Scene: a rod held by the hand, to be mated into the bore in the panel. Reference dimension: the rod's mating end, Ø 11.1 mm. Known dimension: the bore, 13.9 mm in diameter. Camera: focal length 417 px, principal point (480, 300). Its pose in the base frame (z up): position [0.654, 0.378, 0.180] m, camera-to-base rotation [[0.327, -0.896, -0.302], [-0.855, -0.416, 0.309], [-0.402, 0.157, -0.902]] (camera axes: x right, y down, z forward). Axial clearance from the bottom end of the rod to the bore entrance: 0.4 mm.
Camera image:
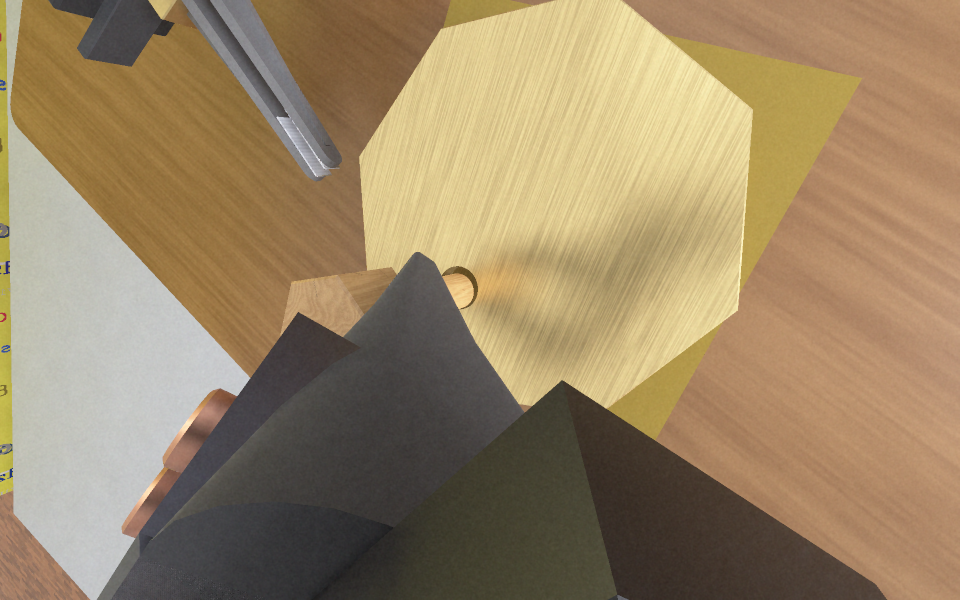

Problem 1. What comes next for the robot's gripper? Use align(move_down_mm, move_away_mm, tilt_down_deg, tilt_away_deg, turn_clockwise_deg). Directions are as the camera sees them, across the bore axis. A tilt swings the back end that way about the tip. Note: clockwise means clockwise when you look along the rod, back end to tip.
align(-0.9, -0.1, 0, 0, 0)
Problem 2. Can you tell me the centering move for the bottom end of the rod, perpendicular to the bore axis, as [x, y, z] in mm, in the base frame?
[0.8, 0.4, 0.0]
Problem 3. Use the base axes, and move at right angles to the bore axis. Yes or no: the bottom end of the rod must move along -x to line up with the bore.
no
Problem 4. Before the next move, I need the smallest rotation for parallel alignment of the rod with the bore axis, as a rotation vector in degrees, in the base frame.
[0, 0, 0]
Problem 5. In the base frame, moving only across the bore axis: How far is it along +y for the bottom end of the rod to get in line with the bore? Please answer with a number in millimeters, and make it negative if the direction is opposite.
0
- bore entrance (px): (458, 287)
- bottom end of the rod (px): (457, 290)
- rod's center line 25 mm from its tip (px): (415, 303)
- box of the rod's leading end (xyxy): [442, 273, 473, 307]
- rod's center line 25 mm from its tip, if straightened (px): (415, 303)
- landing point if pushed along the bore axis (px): (458, 290)
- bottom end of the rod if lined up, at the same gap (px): (457, 288)
